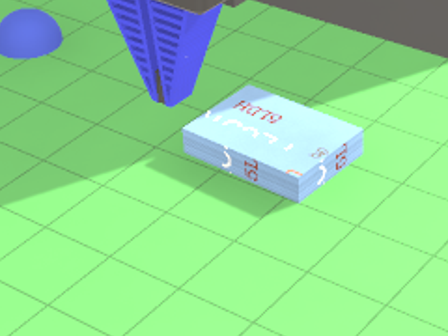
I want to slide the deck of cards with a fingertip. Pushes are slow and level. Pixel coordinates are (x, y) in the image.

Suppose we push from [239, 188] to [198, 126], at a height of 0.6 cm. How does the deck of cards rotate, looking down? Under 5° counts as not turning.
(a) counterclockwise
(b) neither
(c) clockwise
c
